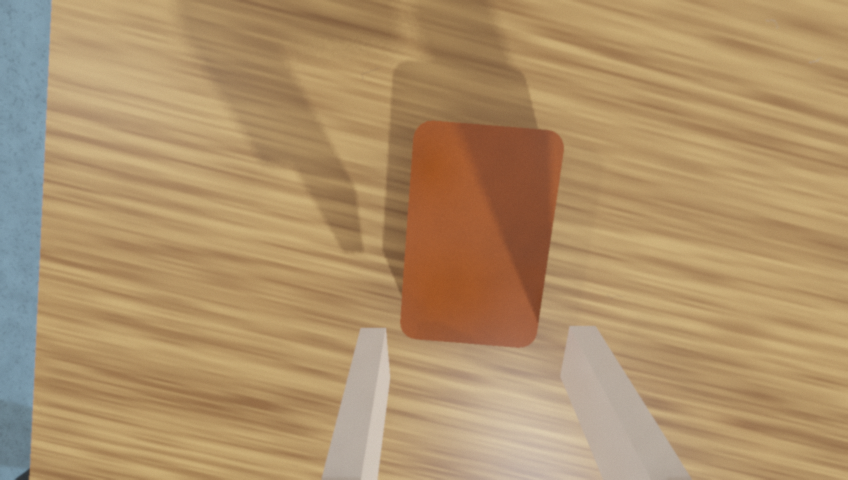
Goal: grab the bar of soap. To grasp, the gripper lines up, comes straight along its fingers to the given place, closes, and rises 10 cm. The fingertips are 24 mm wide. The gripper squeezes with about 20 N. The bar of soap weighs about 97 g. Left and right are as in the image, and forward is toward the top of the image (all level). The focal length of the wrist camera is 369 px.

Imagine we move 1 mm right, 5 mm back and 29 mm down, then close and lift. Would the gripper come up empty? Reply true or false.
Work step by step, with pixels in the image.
Open fingertips: (398, 330) and (542, 329)
Their height above the table: 12 mm
Way in: clear.
The fingers overlap it by 13 mm from their tips.
Width at the pads: 55 mm
Once gripped, the pads press on it head-on.
Weight: about 97 g
Center of mass: (474, 234)
The pads can hold that.
Answer: false

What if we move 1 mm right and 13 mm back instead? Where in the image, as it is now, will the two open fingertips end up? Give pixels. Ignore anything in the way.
(392, 383) and (565, 382)

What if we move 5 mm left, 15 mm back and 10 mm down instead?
(378, 374) and (538, 373)
